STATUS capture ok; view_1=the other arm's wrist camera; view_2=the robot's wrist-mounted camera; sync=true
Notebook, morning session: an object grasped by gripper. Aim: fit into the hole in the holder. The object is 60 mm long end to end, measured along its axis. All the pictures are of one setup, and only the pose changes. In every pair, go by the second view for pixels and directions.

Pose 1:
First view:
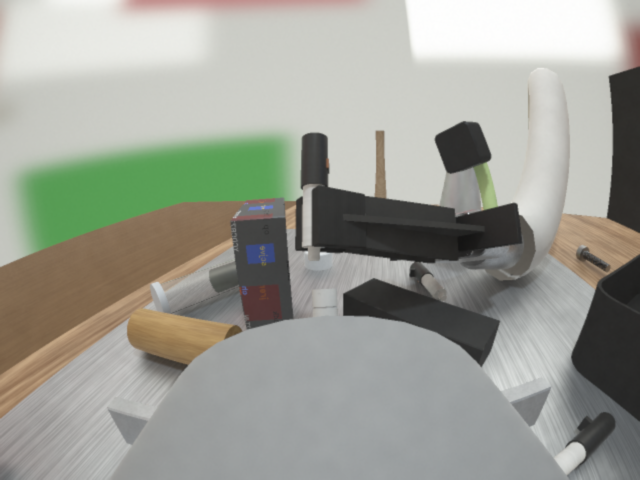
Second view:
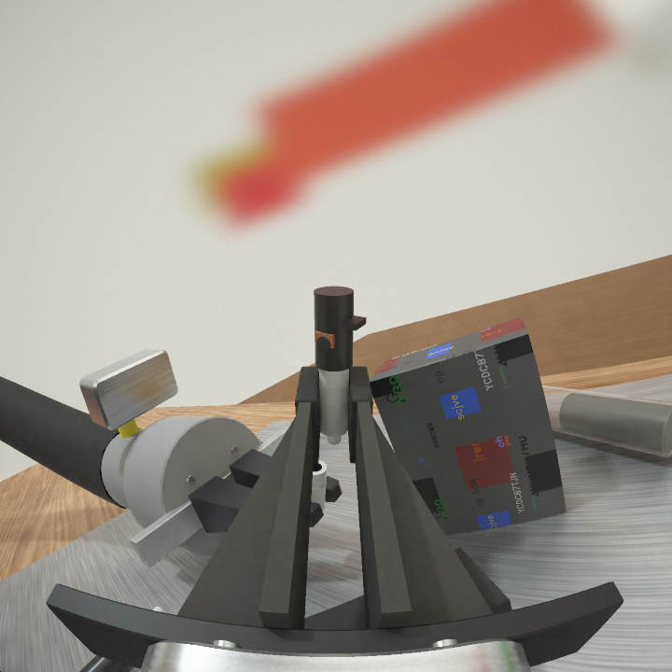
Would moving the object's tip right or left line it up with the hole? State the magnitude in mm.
Left, 7.5 mm
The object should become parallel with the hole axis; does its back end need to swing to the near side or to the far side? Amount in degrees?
Far side, 1°
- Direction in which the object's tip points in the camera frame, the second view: [0.00, 0.94, 0.35]

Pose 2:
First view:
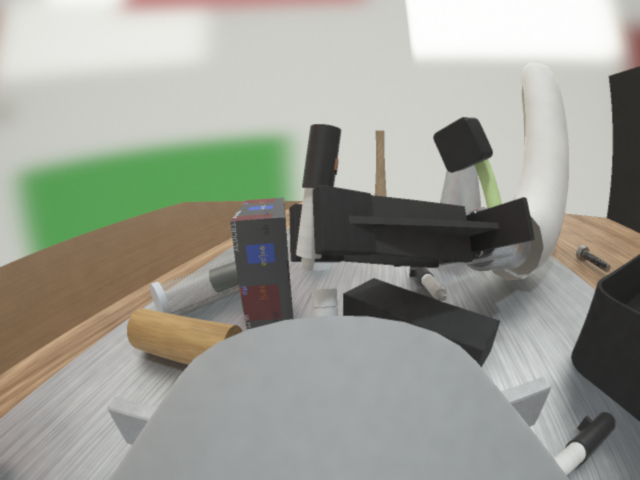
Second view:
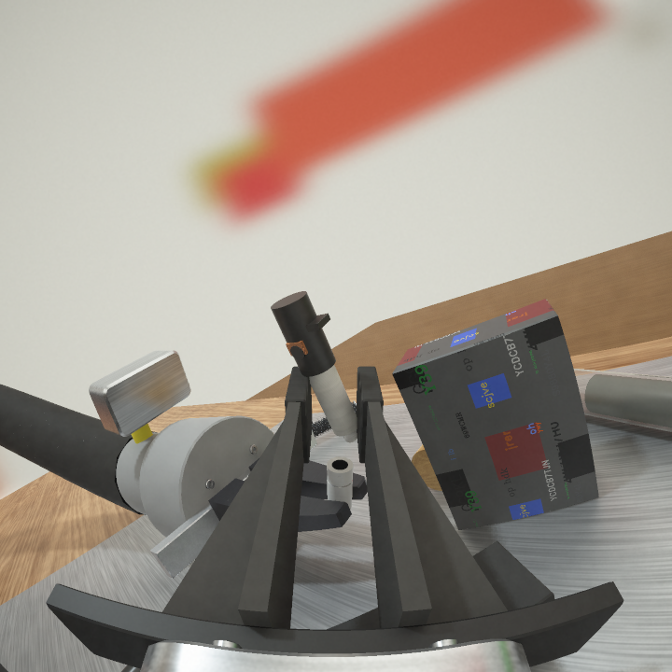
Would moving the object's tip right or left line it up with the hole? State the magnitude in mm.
Left, 4.6 mm
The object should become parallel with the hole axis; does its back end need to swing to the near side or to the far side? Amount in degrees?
Far side, 1°
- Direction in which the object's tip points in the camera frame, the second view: [0.37, 0.87, 0.34]

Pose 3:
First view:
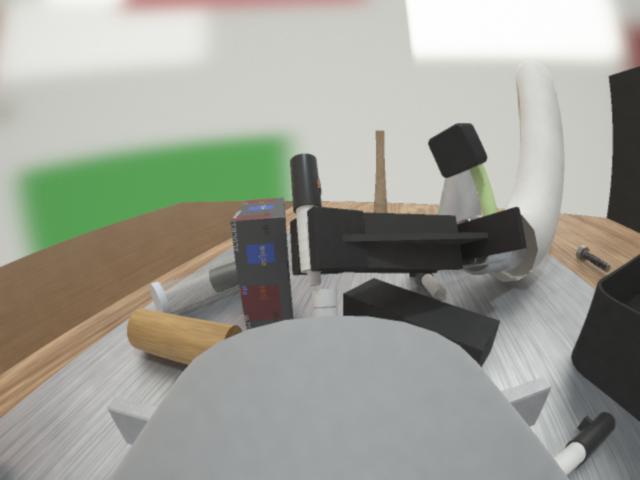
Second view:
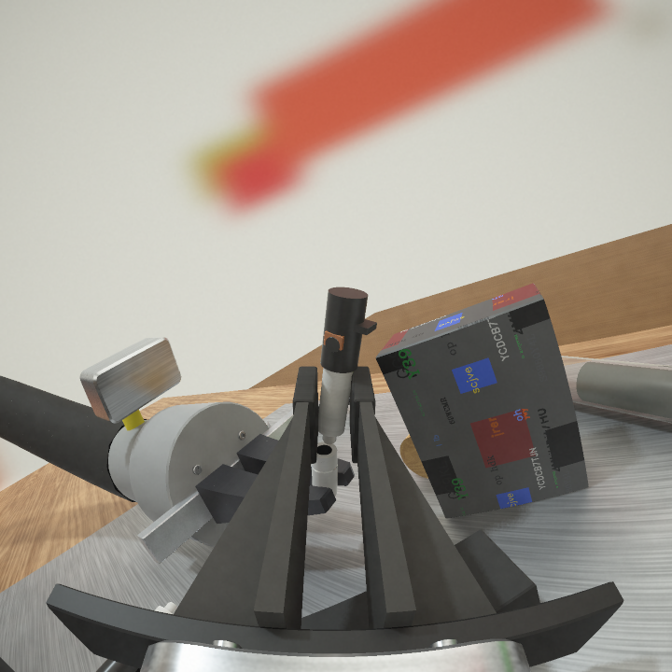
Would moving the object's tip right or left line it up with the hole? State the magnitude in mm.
Left, 2.1 mm
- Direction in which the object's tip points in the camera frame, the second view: [-0.11, 0.92, 0.37]

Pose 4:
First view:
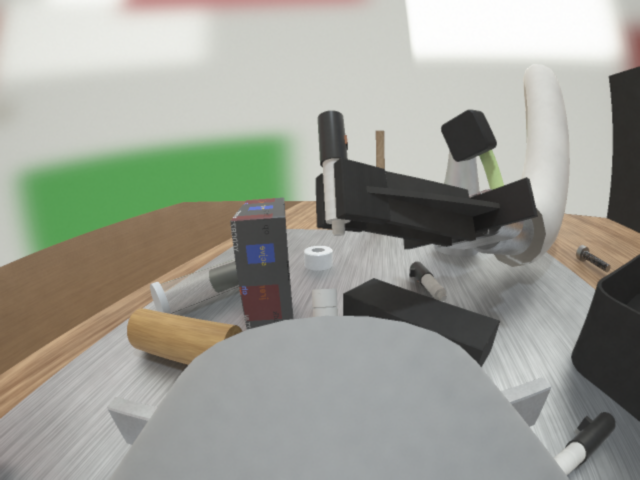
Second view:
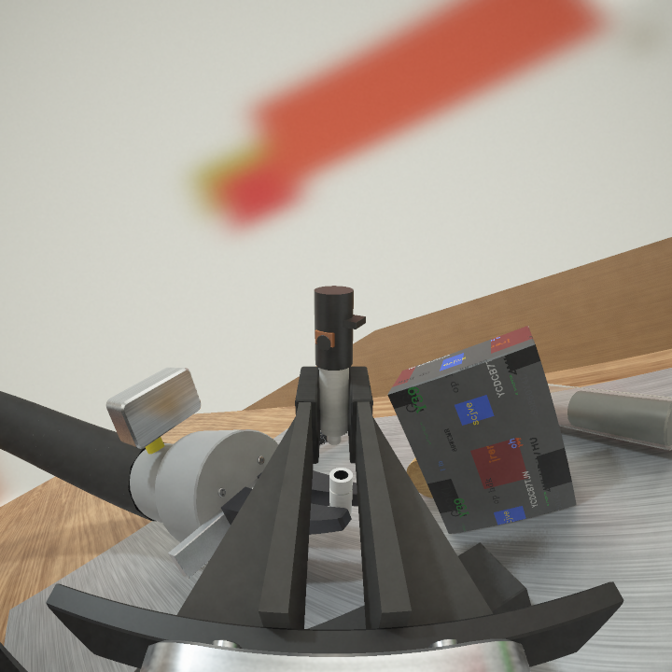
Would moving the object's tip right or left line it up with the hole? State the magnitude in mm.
Right, 2.9 mm
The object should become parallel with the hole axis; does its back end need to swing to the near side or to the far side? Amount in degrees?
0°
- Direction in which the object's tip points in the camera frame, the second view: [0.00, 0.94, 0.34]

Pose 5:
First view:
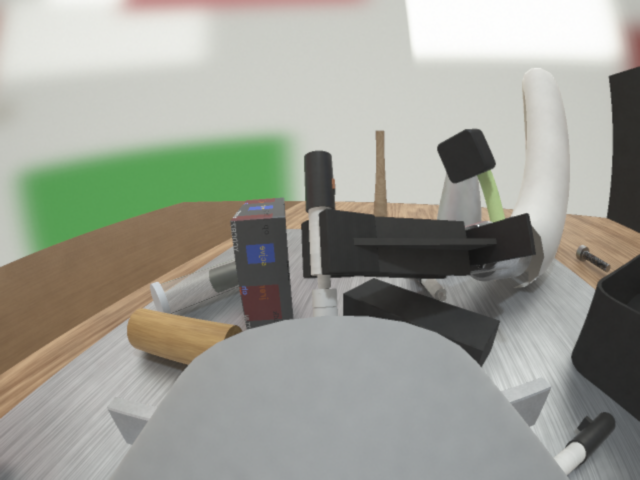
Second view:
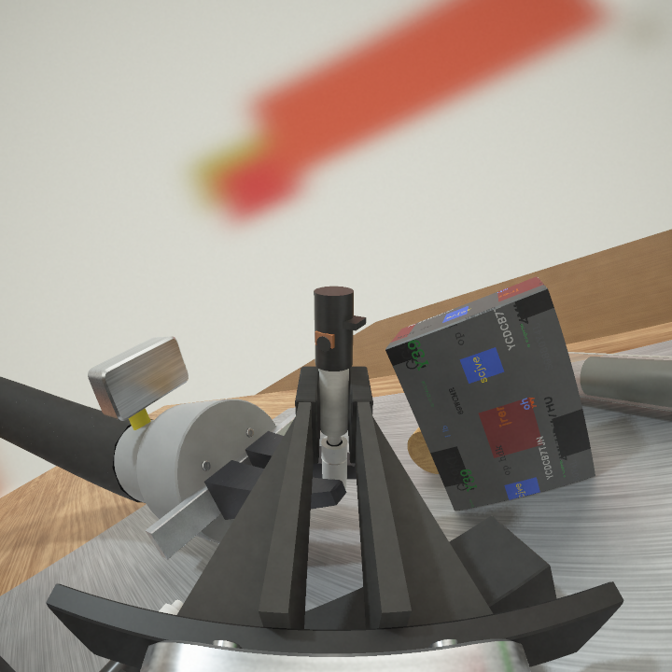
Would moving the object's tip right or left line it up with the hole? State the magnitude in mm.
Right, 0.1 mm
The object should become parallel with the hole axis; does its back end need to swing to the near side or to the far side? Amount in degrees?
0°
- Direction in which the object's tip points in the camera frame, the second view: [0.00, 0.94, 0.35]

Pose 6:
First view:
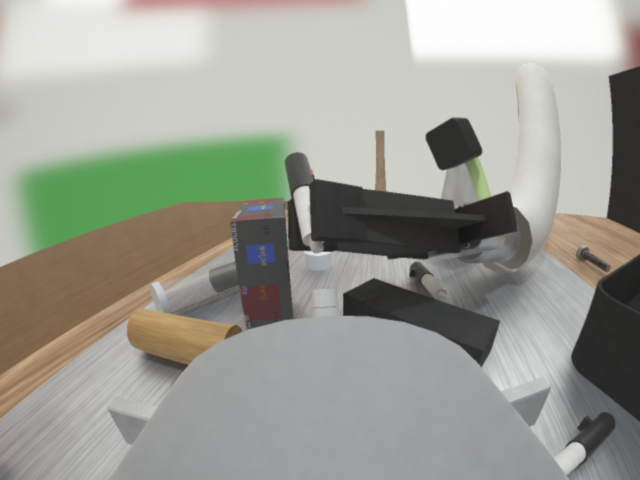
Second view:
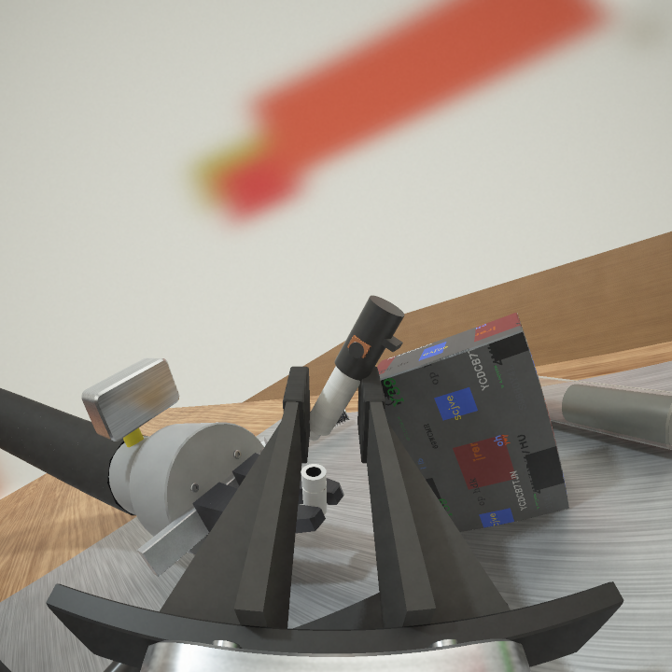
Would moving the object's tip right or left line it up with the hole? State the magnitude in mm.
0.0 mm
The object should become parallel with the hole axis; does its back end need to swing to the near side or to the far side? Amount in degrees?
Far side, 5°
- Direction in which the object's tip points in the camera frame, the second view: [-0.44, 0.82, 0.36]
